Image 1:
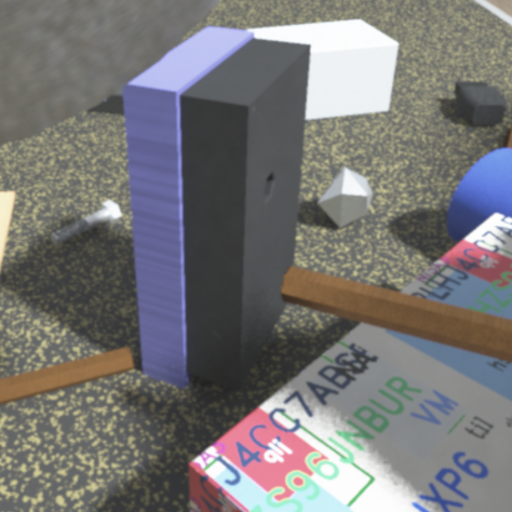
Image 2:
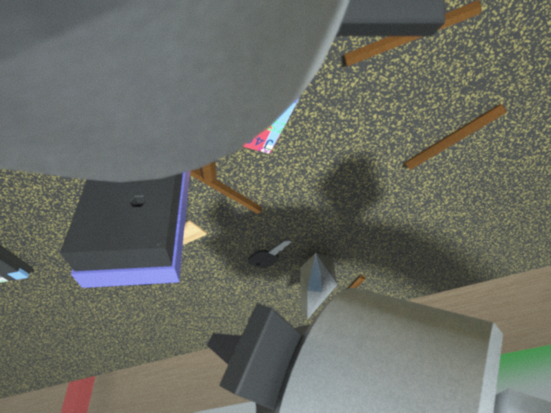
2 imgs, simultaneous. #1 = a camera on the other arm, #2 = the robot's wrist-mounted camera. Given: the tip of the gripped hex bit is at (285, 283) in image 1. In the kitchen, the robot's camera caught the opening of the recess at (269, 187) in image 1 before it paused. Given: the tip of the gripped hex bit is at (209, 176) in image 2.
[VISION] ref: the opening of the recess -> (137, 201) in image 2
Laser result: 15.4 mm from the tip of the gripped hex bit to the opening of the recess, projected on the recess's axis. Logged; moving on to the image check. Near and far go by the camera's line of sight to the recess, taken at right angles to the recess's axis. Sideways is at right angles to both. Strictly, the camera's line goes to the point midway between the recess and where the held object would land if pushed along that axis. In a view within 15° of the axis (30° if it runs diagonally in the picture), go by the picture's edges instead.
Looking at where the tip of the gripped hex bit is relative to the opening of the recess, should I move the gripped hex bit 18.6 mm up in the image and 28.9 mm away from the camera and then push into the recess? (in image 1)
No. Twist the gripped hex bit 4.8° counterclockwise, as seen from its back end. Then make that move, and push it straight in.
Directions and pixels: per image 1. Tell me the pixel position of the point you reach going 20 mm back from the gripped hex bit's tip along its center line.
(396, 311)
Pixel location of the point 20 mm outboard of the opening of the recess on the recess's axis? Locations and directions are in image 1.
(354, 205)
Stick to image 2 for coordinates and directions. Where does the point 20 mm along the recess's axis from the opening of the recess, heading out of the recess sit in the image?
(125, 170)
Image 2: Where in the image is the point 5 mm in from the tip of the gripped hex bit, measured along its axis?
(208, 168)
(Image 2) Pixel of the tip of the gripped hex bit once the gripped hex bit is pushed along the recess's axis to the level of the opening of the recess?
(212, 200)
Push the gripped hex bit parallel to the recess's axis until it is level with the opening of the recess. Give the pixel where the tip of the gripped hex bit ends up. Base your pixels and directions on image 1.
(209, 262)
